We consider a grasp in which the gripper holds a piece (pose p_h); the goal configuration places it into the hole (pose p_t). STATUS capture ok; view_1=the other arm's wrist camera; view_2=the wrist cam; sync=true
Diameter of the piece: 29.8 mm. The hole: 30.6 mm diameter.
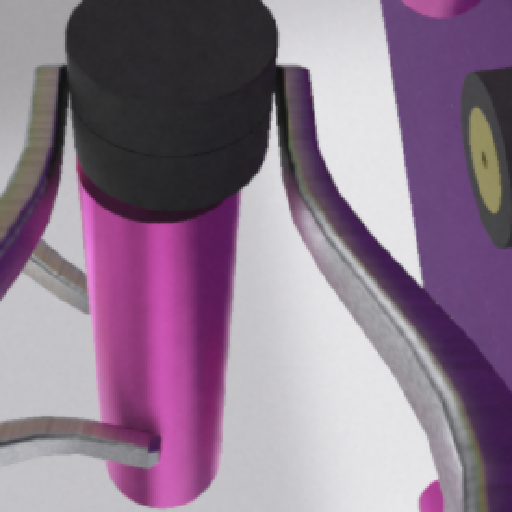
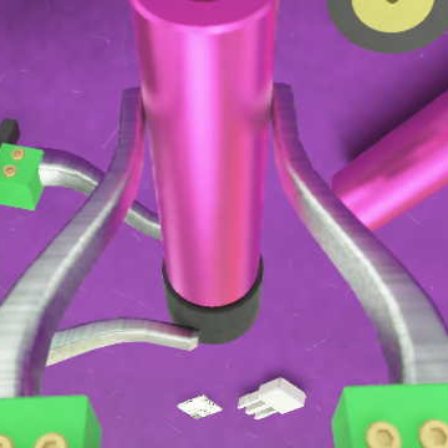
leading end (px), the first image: x=159, y=158
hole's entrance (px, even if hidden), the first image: x=171, y=137
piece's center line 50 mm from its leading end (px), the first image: x=161, y=318
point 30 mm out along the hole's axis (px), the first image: x=171, y=244
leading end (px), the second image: x=212, y=263
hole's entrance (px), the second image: x=212, y=265
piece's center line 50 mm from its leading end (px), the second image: x=209, y=168
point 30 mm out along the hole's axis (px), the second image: x=211, y=215
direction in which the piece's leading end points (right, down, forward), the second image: [0.01, 0.66, 0.75]
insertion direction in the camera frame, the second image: [0.01, 0.66, 0.75]
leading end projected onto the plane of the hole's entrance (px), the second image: x=212, y=271
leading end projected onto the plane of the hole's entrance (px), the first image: x=159, y=136
